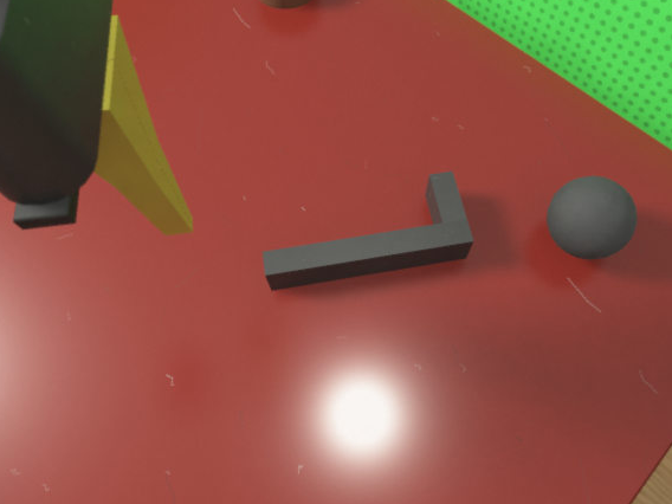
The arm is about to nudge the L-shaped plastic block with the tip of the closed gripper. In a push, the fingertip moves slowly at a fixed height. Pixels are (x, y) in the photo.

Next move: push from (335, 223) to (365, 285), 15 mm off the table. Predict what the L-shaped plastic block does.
It slides, and turns counterclockwise by about 30° (seen from above).
